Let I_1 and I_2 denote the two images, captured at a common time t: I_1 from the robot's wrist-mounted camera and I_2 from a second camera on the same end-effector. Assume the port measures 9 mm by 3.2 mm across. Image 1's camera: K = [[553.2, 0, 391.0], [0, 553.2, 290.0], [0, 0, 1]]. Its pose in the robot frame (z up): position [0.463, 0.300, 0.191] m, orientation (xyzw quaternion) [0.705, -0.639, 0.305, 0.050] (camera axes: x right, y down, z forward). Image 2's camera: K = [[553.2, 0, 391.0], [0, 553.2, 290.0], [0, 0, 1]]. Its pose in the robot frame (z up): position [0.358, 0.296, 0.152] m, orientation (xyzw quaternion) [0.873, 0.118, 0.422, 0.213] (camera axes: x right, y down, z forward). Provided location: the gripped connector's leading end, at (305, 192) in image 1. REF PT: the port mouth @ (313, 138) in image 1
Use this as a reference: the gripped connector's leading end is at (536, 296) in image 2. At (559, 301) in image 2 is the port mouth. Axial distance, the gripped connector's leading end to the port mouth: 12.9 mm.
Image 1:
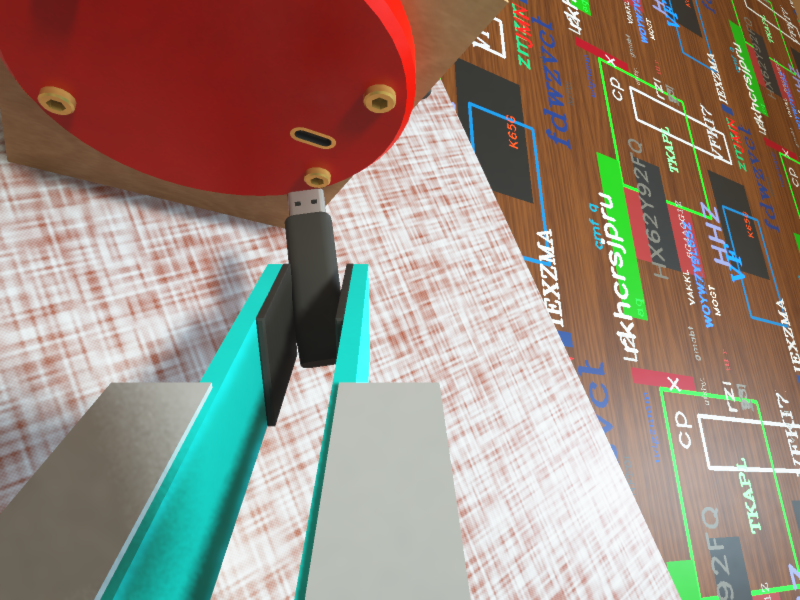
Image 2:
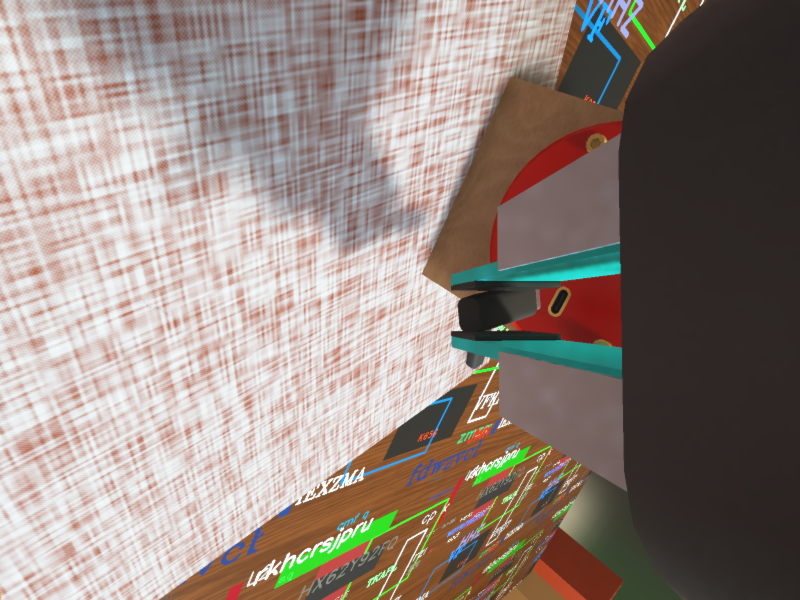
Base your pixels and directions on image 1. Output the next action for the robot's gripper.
Swing the gripped connector's tail end 9° left and 3° towards the camera, pivoting on its tip. Twist it 30° clockwise, as seen from its tail end. Shift the gripped connector 1.0 mm right and 2.8 mm towards the camera. Then slide it straight in.
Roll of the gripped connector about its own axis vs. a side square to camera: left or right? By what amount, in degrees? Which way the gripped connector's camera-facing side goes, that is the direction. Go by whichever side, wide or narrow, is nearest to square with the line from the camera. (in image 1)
Left, 5°
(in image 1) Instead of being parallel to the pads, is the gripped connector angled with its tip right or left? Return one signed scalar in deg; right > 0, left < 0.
-8
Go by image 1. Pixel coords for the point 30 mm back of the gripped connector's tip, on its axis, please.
(319, 318)
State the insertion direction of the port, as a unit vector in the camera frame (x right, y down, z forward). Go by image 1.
[0.00, -0.93, 0.37]
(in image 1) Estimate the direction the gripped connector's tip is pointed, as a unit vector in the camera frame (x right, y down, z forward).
[-0.15, -0.94, 0.30]
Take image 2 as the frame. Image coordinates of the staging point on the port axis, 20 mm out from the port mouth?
(535, 301)
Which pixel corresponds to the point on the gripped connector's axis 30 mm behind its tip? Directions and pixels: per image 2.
(487, 310)
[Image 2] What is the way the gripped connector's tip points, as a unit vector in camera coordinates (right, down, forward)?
[0.66, -0.12, 0.74]
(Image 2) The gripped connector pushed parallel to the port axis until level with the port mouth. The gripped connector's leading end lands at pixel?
(551, 297)
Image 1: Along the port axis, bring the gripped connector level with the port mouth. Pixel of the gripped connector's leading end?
(308, 145)
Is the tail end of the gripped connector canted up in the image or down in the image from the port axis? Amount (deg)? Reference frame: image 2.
Down, 9°
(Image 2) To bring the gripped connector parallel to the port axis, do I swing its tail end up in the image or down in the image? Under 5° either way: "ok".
Up
